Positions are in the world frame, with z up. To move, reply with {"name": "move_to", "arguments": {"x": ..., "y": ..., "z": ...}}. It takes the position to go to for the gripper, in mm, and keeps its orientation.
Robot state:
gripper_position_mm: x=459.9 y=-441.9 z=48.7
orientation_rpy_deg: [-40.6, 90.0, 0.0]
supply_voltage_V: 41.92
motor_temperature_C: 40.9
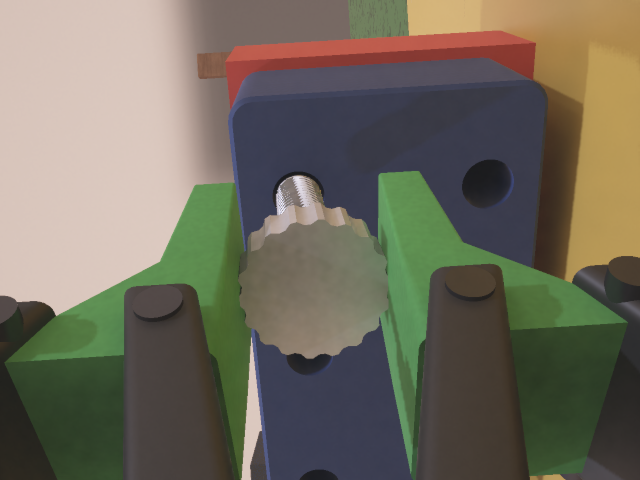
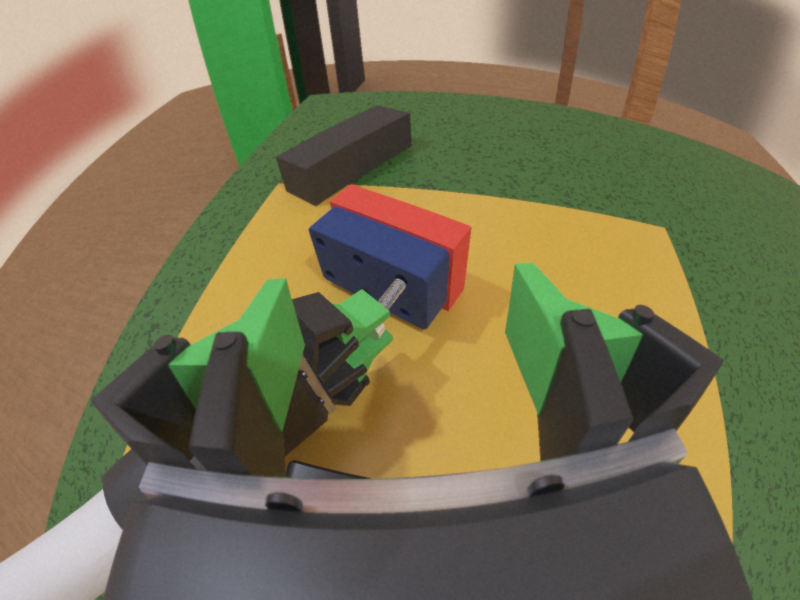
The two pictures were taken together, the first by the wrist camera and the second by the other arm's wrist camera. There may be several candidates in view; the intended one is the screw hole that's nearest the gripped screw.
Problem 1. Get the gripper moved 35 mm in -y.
{"name": "move_to", "arguments": {"x": 459.9, "y": -476.9, "z": 48.7}}
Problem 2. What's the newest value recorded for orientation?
[-40.6, 90.0, 0.0]
